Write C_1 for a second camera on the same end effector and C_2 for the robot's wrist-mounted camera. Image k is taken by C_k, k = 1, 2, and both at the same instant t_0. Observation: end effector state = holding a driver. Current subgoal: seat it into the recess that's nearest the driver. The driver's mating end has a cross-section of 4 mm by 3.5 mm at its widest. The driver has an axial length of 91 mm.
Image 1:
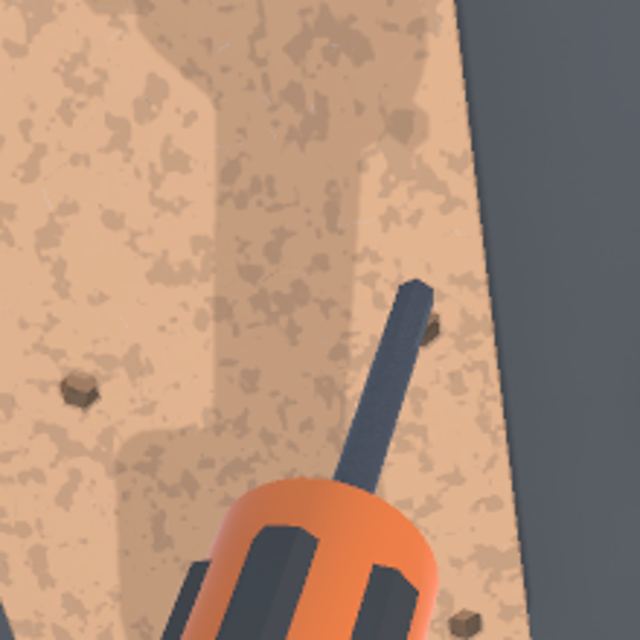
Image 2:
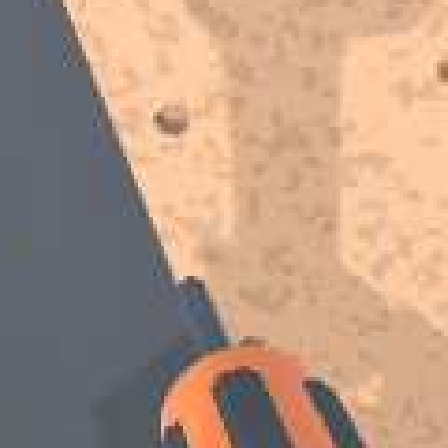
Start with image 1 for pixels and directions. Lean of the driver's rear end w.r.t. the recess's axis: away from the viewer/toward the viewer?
away
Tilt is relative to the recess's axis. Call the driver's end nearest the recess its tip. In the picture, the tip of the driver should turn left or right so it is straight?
left
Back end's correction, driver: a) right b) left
a
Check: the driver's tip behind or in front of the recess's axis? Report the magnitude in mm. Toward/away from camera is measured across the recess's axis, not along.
13.1 mm in front
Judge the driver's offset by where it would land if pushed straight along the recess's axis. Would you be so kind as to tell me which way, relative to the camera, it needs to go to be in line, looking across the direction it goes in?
Away from the camera
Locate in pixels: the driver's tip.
[416, 293]
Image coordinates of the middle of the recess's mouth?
[421, 328]
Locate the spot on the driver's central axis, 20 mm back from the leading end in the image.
[375, 418]
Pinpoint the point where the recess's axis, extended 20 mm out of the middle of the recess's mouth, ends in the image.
[434, 404]
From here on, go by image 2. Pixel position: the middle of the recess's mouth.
[171, 123]
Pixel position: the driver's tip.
[191, 288]
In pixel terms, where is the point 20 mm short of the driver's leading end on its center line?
[215, 348]
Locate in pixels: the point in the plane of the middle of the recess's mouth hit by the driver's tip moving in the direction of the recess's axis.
[201, 201]
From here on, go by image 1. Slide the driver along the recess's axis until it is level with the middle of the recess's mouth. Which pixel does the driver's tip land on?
[402, 217]
